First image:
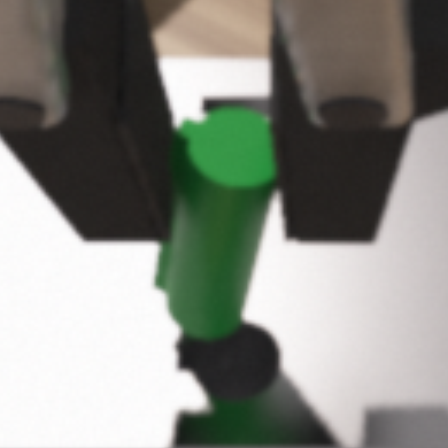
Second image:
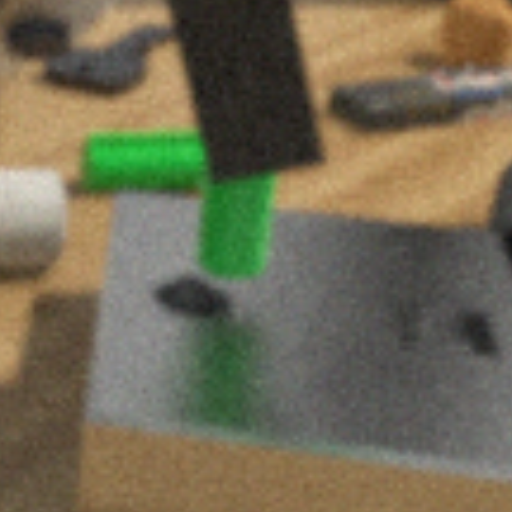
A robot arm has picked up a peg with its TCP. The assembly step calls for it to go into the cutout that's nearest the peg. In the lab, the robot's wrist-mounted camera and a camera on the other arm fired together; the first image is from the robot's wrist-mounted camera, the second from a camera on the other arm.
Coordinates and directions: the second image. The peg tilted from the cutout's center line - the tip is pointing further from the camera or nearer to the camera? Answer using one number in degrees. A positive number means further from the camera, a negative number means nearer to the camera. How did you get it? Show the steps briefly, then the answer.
If it were straight, the peg would be seen about 64° from end-on
It's seen about 54° from end-on
Its rear end leans 64 - 54 = 10° nearer to the camera, so its tip points further from the camera
Final answer: 10
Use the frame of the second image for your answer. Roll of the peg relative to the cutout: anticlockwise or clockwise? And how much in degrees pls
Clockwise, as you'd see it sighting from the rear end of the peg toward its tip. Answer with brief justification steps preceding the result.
Across its tip, its midline runs from (197, 248) to (263, 269)
Matched to the cutout, that would run from (194, 255) to (265, 262)
So it's rolled about 21° clockwise
Final answer: 21° clockwise
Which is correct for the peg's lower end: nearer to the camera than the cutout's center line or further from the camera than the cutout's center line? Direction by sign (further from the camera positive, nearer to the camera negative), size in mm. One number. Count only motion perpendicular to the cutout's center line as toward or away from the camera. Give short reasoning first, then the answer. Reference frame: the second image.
The second image: tip at (229, 259), cutout at (192, 298)
The first image: tip at (205, 301), cutout at (235, 358)
Let g be the gap along the axis, d the offset away from the second image's camera, and s the offset to the right in the second image
s ≈ 3.8 mm
In the second image it looks 5.3 mm out along the axis: 0.88 g + 0.47 d - 0.01 s = 5.3
In the first image it looks -2.3 mm across the axis (right is positive): -0.98 d + 0.19 s = -2.3
Solving: g = 4.4 mm, d = 3.1 mm
Final answer: 3.1
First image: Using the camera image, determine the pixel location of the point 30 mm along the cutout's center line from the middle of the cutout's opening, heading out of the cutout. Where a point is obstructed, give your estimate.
(216, 182)
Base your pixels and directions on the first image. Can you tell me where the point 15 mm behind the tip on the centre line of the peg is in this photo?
(222, 218)
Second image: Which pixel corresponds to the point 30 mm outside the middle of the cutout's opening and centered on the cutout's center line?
(219, 64)
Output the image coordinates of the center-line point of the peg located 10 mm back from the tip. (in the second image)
(238, 190)
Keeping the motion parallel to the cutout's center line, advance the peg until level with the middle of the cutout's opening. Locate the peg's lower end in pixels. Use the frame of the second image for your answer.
(225, 291)
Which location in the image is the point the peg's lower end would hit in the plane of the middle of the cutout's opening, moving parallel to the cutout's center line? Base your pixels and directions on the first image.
(208, 324)
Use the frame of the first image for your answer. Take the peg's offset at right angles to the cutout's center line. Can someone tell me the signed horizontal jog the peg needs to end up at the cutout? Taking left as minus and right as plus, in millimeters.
+2.3 mm
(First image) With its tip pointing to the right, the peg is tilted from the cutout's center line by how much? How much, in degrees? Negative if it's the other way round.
-10
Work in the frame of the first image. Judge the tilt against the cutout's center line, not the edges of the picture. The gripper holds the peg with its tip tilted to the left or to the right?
The tip is tilted to the left.
